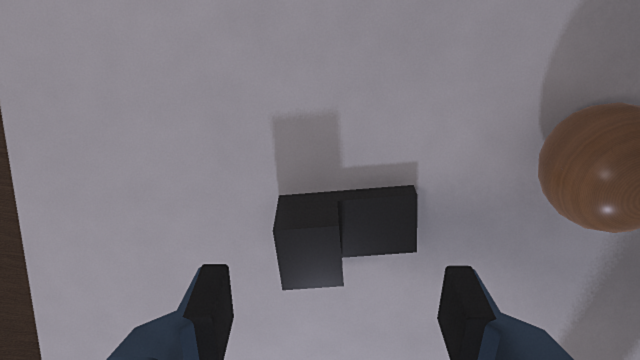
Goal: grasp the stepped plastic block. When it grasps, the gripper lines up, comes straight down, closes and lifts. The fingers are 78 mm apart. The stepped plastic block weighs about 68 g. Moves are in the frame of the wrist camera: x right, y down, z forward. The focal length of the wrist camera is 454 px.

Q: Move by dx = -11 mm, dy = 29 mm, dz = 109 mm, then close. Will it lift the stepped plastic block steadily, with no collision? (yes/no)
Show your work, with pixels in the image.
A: Open fingertips: [248, 295] and [375, 296]
Their height above the table: 22 mm
Way in: clear.
Between the pads: nothing. They close 7 mm to the side of it.
Answer: no
